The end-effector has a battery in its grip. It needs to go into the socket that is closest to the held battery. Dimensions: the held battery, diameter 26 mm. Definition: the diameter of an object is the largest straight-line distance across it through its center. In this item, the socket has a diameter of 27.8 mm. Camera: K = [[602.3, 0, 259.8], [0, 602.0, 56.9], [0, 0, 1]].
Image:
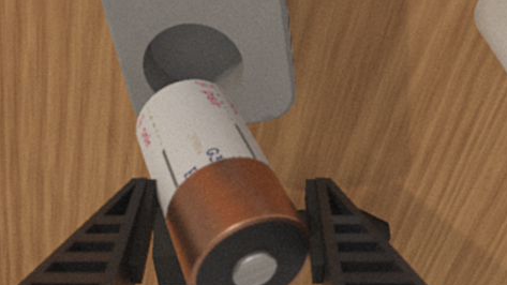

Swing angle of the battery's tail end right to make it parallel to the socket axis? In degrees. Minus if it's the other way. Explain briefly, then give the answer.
Leading end at (185, 121)
50 mm back along its center line: (253, 267)
If it were straight, that would be at (157, 279)
The difference has a component of 92.8 px right
At about 5.19 px/mm, that's 92.8 / 5.19 = 17.9 mm
Its tail end leans asin(17.9 / 50) = 21° that way, so its leading end points left
Final answer: -21
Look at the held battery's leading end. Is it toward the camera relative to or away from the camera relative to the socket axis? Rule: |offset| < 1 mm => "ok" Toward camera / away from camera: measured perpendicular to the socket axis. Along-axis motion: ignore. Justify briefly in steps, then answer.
Leading end at (185, 121), socket at (193, 68)
Gap along the axis ≈ 14.0 mm
Pushed straight in, it lands at (191, 91)
Its miss has a component of 23.6 px away from the camera
Scale that way ≈ 3.02 px/mm
Offset = 23.6 / 3.02 = 7.8 mm
Final answer: away
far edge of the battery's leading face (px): (179, 161)
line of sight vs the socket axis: 32 degrees
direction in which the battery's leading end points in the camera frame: [-0.36, -0.48, 0.80]
